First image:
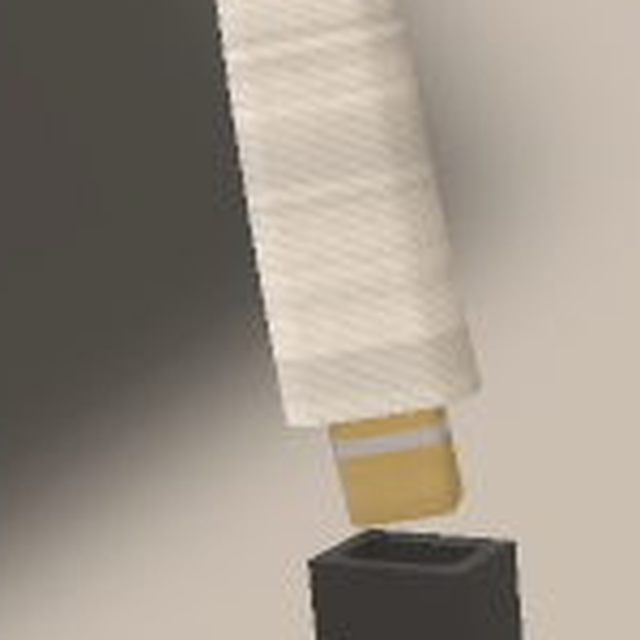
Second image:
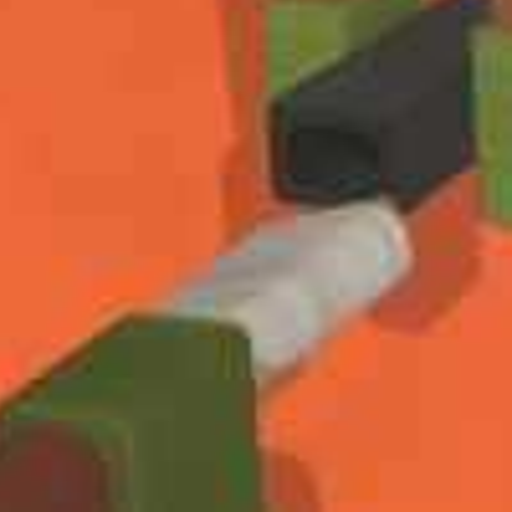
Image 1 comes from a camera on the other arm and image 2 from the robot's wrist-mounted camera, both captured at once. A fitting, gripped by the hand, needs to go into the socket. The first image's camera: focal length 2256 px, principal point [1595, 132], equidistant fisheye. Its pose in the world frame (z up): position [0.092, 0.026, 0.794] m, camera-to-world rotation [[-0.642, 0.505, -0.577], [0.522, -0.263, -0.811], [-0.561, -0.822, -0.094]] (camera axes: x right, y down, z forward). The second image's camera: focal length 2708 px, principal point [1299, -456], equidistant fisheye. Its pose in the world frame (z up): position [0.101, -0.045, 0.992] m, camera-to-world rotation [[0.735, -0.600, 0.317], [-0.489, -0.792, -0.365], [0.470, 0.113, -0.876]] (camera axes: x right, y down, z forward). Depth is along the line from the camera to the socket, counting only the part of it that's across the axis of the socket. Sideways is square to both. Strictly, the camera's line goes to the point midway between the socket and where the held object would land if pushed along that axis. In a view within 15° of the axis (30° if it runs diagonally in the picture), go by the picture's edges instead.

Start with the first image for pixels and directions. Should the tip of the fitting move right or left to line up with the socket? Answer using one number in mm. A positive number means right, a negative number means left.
0.0

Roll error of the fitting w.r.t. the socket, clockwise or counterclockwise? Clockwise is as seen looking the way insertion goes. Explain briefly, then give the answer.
Across its tip, its midline runs from [355, 519] to [461, 503]
Matched to the socket, that would run from [361, 514] to [457, 508]
So it's rolled about 16° counterclockwise
Answer: Counterclockwise

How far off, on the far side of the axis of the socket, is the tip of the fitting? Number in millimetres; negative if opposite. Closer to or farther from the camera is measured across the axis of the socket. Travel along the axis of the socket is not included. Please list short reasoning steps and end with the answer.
The first image: tip at [408, 511], socket at [412, 550]
The second image: tip at [359, 230], socket at [332, 161]
Let g be the gap along the axis, d the offset away from the first image's camera, and s the offset to the right in the first image
s ≈ 0.0 mm
In the first image it looks 2.4 mm out along the axis: 0.97 g + 0.26 d = 2.4
In the second image it looks 5.2 mm across the axis (down is positive): 0.99 d - 0.15 s = 5.2
Solving: g = 1.1 mm, d = 5.3 mm
Answer: 5.3

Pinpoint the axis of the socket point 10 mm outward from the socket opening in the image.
[399, 385]

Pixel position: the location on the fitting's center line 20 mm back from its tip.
[341, 193]

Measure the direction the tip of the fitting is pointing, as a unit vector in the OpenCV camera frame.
[0.10, 0.98, 0.18]

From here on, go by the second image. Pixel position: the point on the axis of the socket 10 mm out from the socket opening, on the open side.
[269, 204]

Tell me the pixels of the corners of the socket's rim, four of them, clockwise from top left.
[284, 121], [378, 135], [381, 200], [288, 185]

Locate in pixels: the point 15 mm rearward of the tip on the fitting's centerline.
[287, 285]

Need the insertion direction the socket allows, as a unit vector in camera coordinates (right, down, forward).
[0.13, -0.10, 0.99]

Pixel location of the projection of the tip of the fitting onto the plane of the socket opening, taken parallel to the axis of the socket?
[366, 225]

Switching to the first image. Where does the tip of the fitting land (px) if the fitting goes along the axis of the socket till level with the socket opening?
[409, 528]

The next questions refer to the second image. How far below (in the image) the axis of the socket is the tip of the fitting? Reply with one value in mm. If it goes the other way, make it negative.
5.2

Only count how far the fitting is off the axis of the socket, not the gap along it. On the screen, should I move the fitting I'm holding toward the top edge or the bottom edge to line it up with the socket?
top
